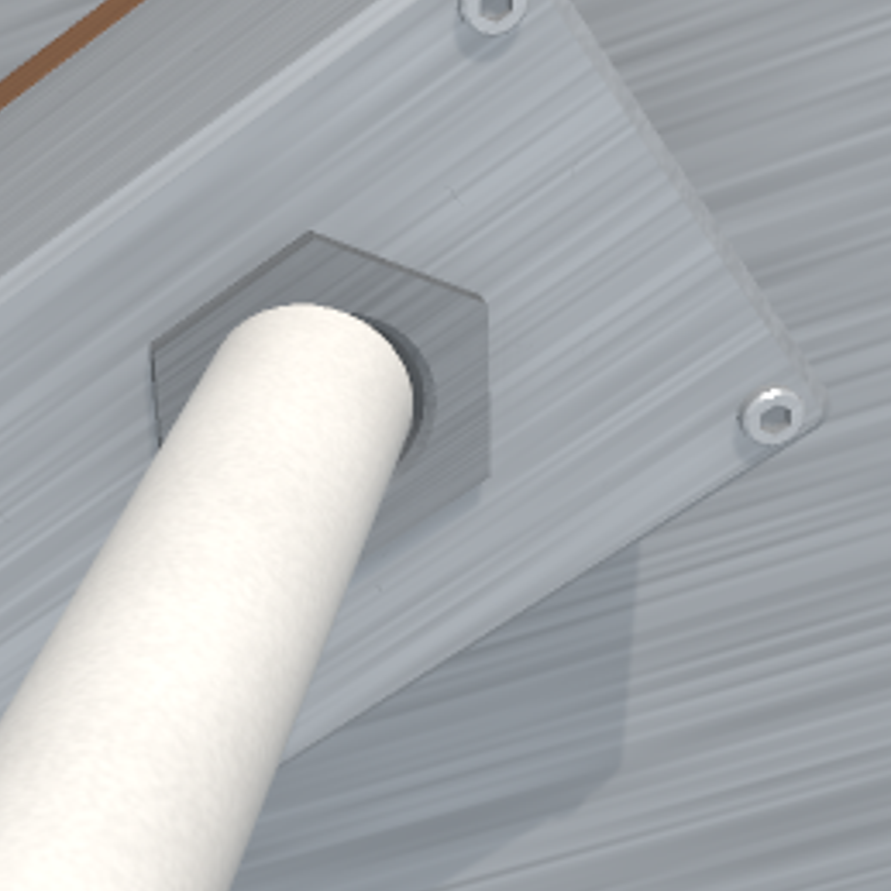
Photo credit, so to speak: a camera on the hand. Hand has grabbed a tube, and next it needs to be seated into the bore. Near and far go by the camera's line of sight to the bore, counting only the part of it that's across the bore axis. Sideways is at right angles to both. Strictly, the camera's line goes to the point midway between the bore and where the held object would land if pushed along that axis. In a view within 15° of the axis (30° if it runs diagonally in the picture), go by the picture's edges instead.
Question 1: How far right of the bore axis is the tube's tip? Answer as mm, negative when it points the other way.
-0.5
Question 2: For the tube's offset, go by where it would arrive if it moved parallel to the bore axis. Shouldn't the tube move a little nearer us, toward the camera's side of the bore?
No
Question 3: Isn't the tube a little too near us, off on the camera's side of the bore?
Yes
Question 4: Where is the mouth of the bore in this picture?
(324, 415)
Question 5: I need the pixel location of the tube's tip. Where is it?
(308, 399)
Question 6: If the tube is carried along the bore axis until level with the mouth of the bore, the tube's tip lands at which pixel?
(296, 377)
